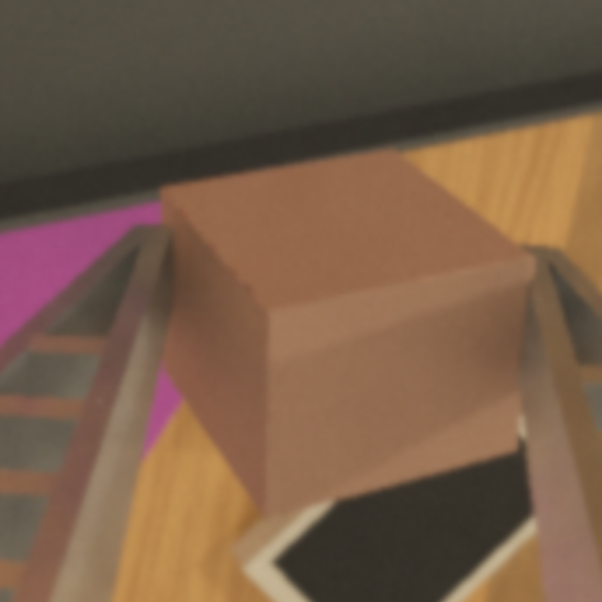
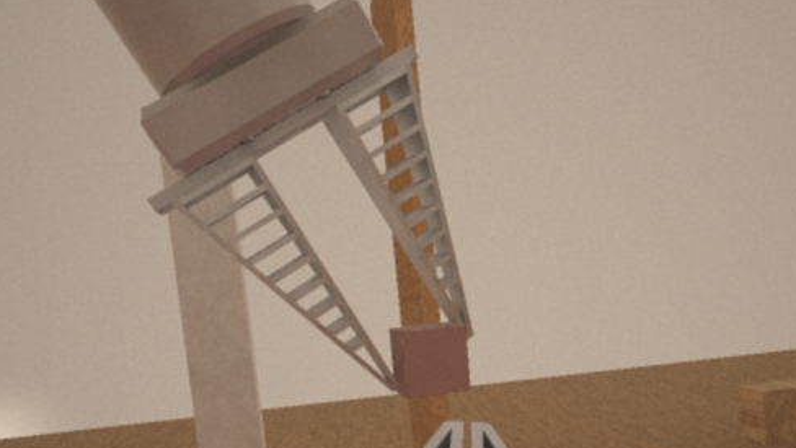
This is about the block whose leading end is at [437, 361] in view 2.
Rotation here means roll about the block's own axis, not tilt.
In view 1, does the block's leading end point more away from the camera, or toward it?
Away
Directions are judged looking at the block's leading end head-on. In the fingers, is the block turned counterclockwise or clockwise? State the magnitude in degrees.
28° clockwise
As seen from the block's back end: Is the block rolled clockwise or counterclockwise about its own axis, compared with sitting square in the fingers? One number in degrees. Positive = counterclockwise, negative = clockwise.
+28
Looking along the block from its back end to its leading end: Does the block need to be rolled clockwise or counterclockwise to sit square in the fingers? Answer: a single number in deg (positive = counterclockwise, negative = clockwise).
-28
